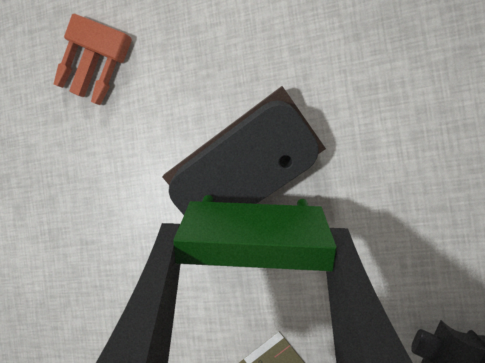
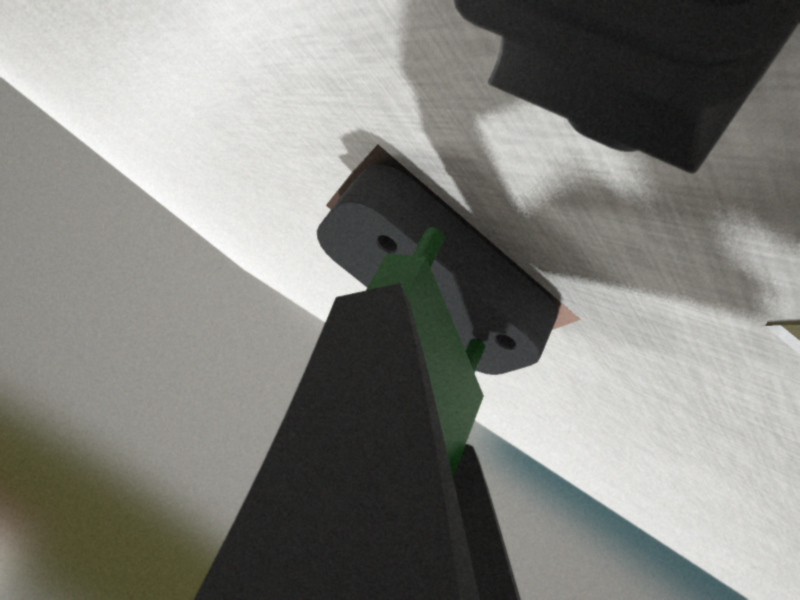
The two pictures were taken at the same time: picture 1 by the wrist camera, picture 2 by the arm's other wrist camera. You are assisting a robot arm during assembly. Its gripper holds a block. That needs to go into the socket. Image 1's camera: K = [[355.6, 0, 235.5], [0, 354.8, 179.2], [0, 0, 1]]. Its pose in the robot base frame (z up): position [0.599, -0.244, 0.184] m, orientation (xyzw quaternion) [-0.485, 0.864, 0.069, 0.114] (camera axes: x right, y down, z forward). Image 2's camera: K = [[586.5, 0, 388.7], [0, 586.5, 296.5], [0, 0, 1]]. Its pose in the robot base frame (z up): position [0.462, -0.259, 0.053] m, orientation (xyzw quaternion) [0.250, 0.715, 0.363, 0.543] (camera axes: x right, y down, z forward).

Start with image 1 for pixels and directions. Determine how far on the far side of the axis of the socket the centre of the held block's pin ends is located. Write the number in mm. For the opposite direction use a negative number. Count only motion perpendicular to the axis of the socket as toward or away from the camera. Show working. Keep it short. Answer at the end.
Image 1: leading end at (255, 201), socket at (247, 188)
Image 2: leading end at (459, 293), socket at (447, 294)
Let g be the gap along the axis, d the offset away from image 1's camera, and s the offset to the right in image 1
s ≈ 3.7 mm
In image 1 it looks 5.9 mm out along the axis: 0.35 g + 0.94 d - 0.03 s = 5.9
In image 2 it looks -1.8 mm out along the axis: 0.84 g - 0.32 d - 0.45 s = -1.8
Solving: g = 2.0 mm, d = 5.7 mm
So: +5.7
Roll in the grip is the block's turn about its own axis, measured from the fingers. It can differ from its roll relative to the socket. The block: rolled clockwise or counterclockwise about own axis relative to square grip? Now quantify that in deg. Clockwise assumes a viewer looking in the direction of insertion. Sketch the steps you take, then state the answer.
Across its leading end, its midline runs from (203, 199) to (307, 203)
Square in the fingers, that would run from (203, 199) to (307, 203)
So it's rolled about 0°
So: 0 deg
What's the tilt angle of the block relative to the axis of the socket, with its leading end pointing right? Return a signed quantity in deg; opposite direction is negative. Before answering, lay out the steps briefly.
Leading end at (255, 201)
30 mm back along its center line: (254, 233)
If it were straight, that would be at (256, 229)
The difference has a component of 2.0 px left
At about 2.51 px/mm, that's 2.0 / 2.51 = 0.8 mm
Its rear end leans asin(0.8 / 30) = 2° that way, so its leading end points right
So: +2
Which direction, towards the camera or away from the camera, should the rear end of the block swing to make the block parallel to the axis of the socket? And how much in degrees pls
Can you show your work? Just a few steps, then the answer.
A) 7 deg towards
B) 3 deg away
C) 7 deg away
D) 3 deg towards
Leading end at (255, 201)
30 mm back along its center line: (254, 233)
If it were straight, that would be at (256, 229)
The difference has a component of 3.4 px away from the camera
At about 2.25 px/mm, that's 3.4 / 2.25 = 1.5 mm
Its rear end leans asin(1.5 / 30) = 3° that way, so its leading end points towards the camera
So: D
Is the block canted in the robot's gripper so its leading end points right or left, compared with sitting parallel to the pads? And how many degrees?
Right, 2 deg
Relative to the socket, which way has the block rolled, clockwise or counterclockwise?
Clockwise
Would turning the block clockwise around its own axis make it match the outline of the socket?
No
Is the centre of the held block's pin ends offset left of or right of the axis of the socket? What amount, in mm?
Right, 3.7 mm
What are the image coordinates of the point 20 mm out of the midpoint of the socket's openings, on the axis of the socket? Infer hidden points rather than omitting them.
(246, 204)
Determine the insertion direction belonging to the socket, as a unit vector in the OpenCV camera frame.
[0.04, -0.32, 0.95]
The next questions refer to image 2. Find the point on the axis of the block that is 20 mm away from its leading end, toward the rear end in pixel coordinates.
(431, 353)
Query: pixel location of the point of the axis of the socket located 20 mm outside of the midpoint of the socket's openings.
(416, 350)
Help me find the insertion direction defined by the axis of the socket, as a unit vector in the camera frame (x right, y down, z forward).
[0.46, -0.73, 0.50]
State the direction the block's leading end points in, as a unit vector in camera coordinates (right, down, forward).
[0.41, -0.76, 0.51]
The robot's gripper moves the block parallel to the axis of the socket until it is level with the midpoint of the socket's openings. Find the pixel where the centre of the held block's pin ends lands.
(461, 287)
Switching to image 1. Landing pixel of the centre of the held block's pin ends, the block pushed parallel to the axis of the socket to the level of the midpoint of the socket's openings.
(255, 199)
